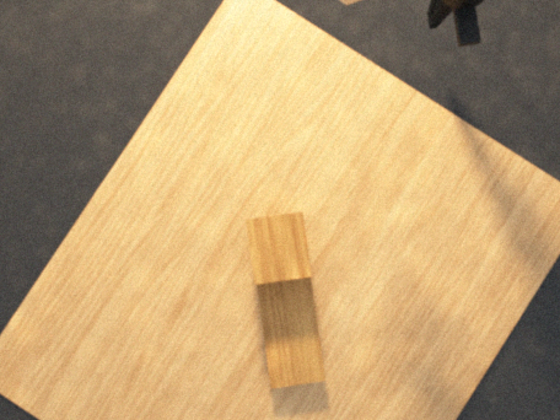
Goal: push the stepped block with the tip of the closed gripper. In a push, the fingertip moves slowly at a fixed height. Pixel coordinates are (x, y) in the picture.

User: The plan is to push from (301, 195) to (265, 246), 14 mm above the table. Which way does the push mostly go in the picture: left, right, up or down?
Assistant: down

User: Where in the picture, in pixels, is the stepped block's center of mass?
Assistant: (283, 279)

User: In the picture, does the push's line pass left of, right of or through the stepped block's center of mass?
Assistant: Left of it

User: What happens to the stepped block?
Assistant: It slides, and turns counterclockwise by about 10° (seen from above).
